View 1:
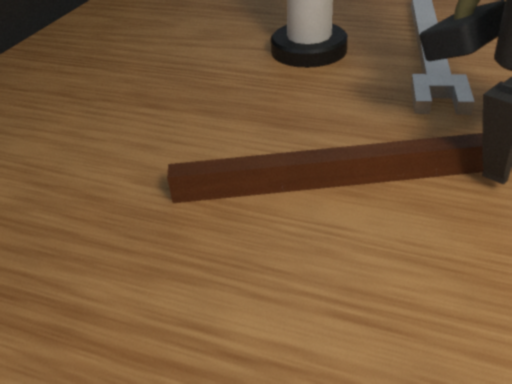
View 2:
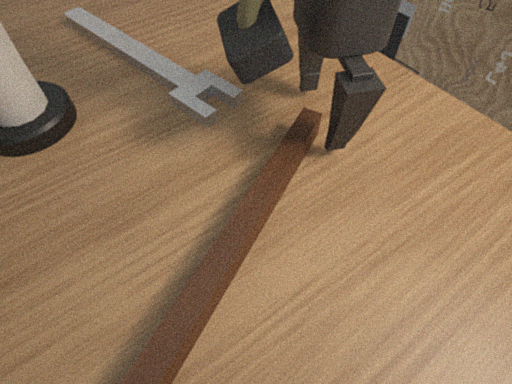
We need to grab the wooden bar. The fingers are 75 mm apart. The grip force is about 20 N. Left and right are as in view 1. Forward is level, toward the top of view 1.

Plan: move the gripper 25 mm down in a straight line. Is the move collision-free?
No
